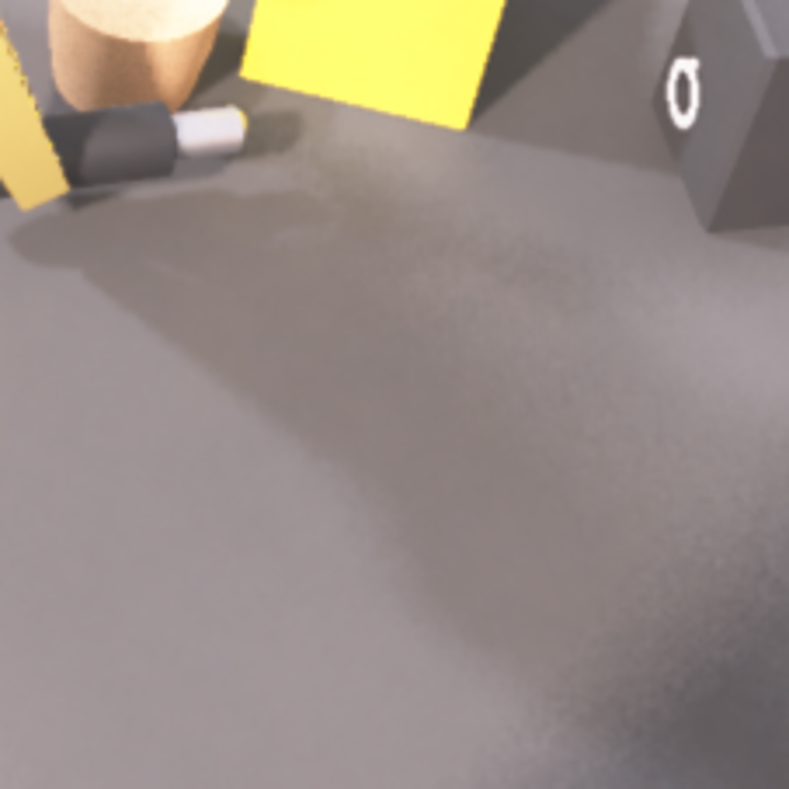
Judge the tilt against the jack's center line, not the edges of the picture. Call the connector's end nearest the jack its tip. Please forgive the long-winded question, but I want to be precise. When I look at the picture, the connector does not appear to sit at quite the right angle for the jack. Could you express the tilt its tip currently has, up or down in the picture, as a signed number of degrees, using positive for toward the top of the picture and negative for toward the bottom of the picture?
+2°
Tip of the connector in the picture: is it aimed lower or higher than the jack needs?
higher
